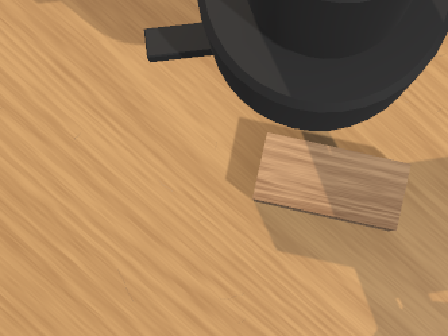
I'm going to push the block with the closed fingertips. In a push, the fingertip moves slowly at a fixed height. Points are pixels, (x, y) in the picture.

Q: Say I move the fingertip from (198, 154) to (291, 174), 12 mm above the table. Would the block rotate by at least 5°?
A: No
